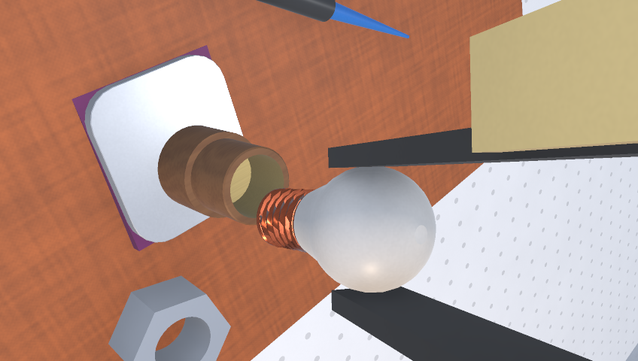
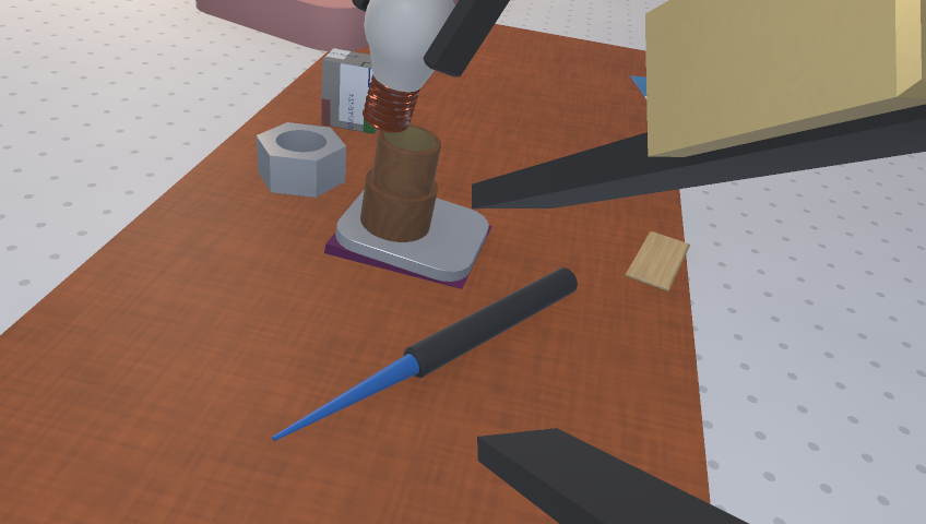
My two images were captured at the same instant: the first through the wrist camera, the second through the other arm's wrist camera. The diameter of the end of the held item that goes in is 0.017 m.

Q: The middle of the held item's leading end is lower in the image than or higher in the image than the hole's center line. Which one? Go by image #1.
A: Lower
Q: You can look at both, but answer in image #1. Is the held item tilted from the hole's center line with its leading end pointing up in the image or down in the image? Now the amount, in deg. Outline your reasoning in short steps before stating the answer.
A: Leading end at (279, 217)
50 mm back along its center line: (418, 234)
If it were straight, that would be at (414, 268)
The difference has a component of 33.9 px up in the image
At about 4.56 px/mm, that's 33.9 / 4.56 = 7.4 mm
Its back end leans asin(7.4 / 50) = 9° that way, so its leading end points down in the image
=> Down, 9°
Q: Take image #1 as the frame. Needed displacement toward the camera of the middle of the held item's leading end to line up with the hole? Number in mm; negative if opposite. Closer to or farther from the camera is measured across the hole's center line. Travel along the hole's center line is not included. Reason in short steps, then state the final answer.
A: Image #1: leading end at (279, 217), hole at (257, 186)
Image #2: leading end at (385, 119), hole at (410, 138)
Let g be the gap along the axis, d the offset away from image #1's camera, and s the offset downward in image #1
s ≈ 6.1 mm
In image #1 it looks 8.4 mm out along the axis: 0.59 g + 0.8 d - 0.02 s = 8.4
In image #2 it looks 4.6 mm out along the axis: 0.9 g - 0.23 d + 0.38 s = 4.6
Solving: g = 4.4 mm, d = 7.4 mm
=> +7.4
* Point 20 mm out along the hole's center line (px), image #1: (302, 201)
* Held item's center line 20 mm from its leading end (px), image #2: (399, 69)
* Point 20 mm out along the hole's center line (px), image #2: (419, 85)
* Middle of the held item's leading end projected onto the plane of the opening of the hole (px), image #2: (384, 131)
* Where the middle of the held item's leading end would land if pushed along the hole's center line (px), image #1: (269, 213)
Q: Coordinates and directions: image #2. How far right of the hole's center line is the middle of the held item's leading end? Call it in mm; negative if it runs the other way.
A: -9.4
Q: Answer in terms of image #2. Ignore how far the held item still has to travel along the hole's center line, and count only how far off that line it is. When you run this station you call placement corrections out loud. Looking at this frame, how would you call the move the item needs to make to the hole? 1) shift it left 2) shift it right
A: 2
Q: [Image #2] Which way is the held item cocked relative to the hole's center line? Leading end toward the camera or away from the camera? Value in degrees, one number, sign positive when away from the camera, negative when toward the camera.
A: +6
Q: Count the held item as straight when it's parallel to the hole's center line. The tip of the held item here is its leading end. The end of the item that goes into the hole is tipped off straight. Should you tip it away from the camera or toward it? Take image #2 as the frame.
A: toward
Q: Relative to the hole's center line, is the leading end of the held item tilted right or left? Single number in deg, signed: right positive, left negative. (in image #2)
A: -6
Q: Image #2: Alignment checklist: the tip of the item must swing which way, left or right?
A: right
